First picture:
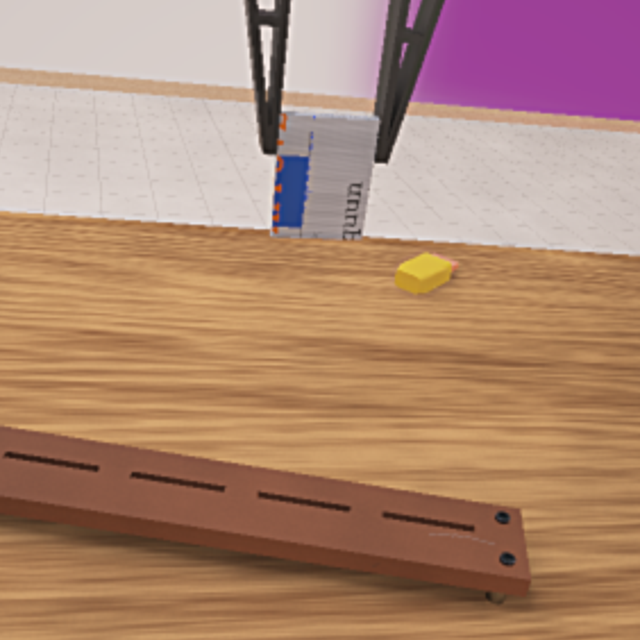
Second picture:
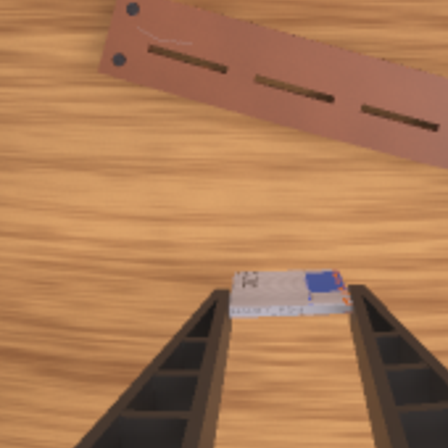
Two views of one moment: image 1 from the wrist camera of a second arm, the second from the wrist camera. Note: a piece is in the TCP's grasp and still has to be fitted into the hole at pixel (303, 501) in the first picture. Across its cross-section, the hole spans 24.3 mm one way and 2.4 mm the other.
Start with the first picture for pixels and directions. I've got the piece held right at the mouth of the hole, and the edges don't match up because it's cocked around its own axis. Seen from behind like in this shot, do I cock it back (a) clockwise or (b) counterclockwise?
a
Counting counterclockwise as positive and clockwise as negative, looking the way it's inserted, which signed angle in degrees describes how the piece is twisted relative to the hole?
17°
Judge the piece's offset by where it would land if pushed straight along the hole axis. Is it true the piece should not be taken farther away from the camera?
Yes
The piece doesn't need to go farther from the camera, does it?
No, it doesn't.
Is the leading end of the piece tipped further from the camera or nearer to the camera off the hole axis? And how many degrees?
further, 6°
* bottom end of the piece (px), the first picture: [316, 237]
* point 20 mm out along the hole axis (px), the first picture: [312, 439]
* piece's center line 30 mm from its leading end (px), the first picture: [329, 123]
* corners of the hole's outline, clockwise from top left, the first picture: [257, 491], [350, 506], [349, 512], [255, 497]
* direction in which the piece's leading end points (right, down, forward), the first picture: [-0.14, 0.79, 0.60]
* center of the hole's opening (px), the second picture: [294, 89]
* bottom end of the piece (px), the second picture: [286, 274]
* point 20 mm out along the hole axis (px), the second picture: [295, 96]
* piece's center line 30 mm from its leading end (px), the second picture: [290, 308]
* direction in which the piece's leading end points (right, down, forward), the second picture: [-0.03, 0.08, 1.00]
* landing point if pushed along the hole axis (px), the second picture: [285, 215]
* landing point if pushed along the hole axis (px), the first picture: [294, 416]
